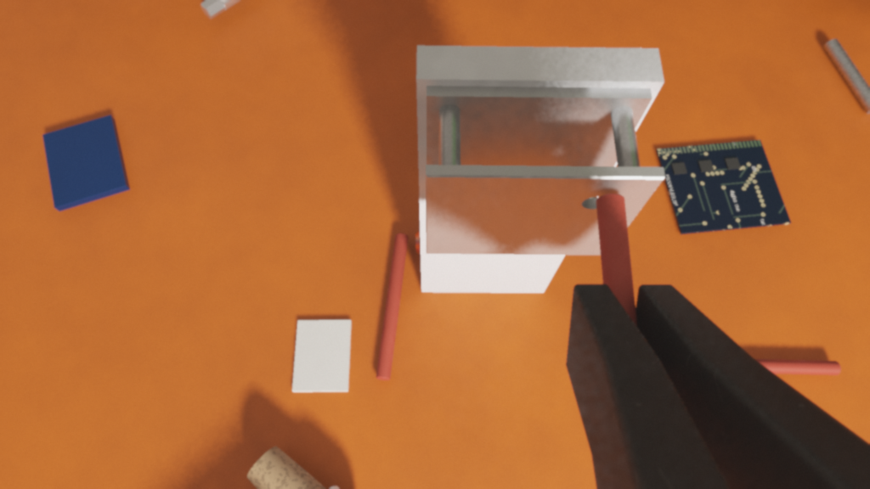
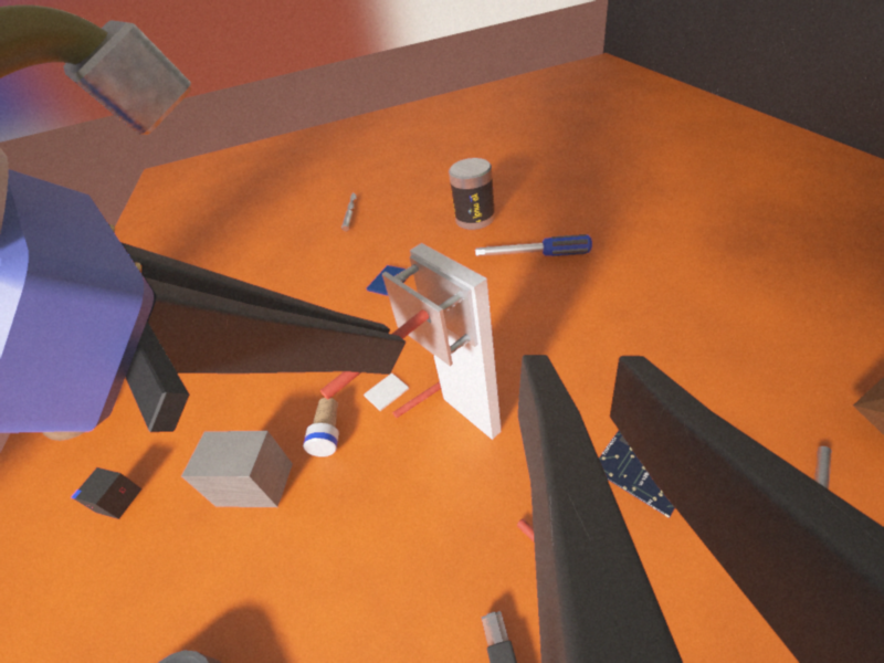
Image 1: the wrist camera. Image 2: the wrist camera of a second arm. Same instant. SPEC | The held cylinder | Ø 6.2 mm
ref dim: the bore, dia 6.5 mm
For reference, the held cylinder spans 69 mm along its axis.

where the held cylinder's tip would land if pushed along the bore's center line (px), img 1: (609, 191)
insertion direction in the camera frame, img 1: [0.00, -0.93, 0.38]
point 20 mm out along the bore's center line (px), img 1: (604, 282)
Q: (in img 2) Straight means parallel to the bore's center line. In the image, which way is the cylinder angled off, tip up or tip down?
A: Tip up
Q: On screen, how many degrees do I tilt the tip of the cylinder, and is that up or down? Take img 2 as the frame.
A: 4°, down
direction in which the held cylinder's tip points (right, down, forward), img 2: [0.72, -0.60, 0.33]
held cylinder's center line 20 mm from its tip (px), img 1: (617, 283)
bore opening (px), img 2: (427, 318)
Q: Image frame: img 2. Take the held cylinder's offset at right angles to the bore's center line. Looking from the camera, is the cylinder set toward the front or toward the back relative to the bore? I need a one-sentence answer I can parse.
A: It is set toward the front.
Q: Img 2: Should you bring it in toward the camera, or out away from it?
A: Out away from it
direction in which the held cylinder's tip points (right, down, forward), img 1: [0.00, -0.96, 0.29]
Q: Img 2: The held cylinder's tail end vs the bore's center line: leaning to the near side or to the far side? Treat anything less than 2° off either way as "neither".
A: far side
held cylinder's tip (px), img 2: (425, 313)
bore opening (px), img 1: (595, 203)
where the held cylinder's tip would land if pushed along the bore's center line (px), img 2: (427, 312)
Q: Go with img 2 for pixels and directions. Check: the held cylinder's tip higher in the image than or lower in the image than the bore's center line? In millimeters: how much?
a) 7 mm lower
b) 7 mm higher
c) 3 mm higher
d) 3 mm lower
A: c
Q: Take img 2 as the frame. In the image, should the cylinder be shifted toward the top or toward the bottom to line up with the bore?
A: Toward the bottom
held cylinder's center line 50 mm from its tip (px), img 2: (353, 371)
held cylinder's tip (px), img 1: (610, 198)
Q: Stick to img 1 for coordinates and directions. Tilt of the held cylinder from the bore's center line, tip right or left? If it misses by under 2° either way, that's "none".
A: none
